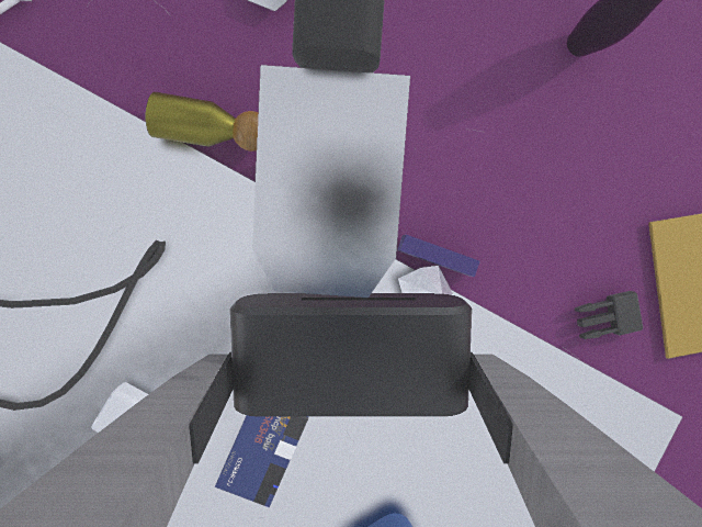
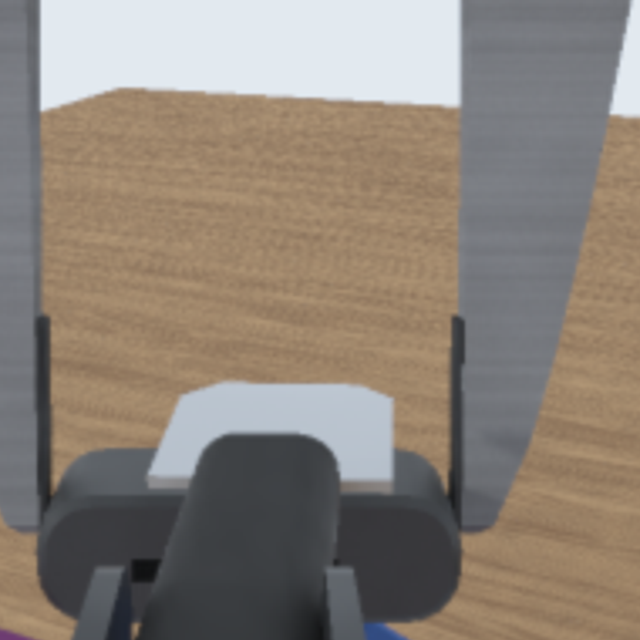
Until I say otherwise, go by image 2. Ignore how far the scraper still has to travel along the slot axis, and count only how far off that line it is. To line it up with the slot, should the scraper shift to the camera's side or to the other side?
the other side

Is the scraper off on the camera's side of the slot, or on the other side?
the camera's side

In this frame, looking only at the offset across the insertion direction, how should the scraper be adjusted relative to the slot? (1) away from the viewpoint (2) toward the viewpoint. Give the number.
1

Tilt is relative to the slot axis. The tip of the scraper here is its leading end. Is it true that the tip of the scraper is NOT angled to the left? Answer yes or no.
yes

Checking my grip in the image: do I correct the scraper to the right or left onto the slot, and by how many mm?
Left, 7.3 mm

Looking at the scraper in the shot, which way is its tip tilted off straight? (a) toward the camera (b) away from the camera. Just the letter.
a

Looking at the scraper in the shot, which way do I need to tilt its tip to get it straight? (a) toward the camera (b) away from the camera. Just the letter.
b
